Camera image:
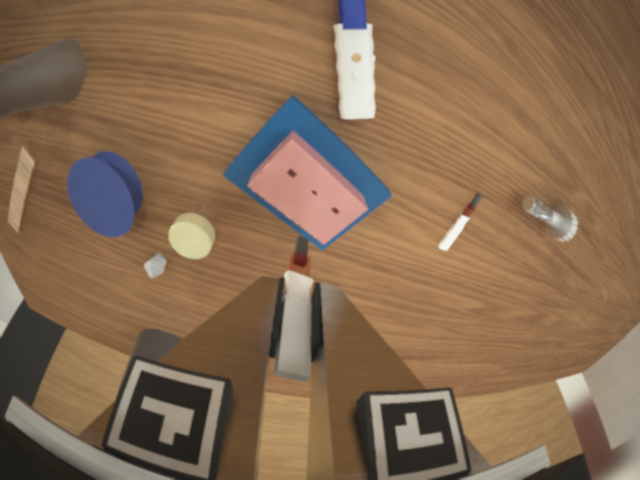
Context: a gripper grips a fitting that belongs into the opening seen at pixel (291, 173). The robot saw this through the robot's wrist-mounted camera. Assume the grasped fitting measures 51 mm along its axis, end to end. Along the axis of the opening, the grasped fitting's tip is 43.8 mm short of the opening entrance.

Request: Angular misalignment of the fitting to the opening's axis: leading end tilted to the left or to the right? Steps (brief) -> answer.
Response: Leading end at [302, 239]
50 mm back along its center line: [292, 373]
If it were straight, that would be at [299, 376]
The difference has a component of 8.0 px to the left
At about 4.51 px/mm, that's 8.0 / 4.51 = 1.8 mm
Its rear end leans asin(1.8 / 50) = 2° that way, so its leading end points to the right
So: Right

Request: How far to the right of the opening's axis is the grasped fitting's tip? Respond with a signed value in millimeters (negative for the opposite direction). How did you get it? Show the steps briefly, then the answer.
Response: Leading end at [302, 239], opening at [291, 173]
Gap along the axis ≈ 43.8 mm
Pushed straight in, it lands at [303, 184]
Its miss has a component of 12.8 px to the right
Scale that way ≈ 2.08 px/mm
Offset = 12.8 / 2.08 = 6.2 mm
So: 6.2

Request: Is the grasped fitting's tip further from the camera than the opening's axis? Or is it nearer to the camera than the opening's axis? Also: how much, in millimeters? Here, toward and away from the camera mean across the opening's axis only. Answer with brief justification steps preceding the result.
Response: Leading end at [302, 239], opening at [291, 173]
Gap along the axis ≈ 43.8 mm
Pushed straight in, it lands at [303, 184]
Its miss has a component of 9.6 px further from the camera
Scale that way ≈ 1.87 px/mm
Offset = 9.6 / 1.87 = 5.1 mm
So: 5.1 mm further

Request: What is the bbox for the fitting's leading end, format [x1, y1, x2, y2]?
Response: [295, 234, 308, 244]

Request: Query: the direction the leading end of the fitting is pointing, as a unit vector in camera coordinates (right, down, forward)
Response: [0.00, -0.59, 0.81]

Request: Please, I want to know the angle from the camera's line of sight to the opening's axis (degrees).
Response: 24
